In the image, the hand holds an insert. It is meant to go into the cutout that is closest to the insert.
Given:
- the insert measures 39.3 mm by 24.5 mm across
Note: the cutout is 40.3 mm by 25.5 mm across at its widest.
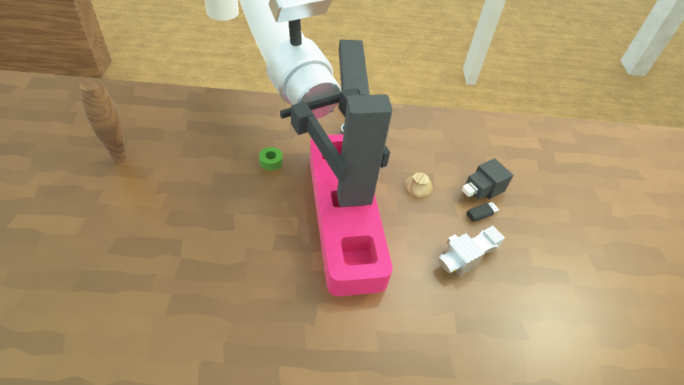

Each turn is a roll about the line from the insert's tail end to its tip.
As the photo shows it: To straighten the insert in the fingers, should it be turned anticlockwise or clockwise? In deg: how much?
20° anticlockwise

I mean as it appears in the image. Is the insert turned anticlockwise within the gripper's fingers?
no
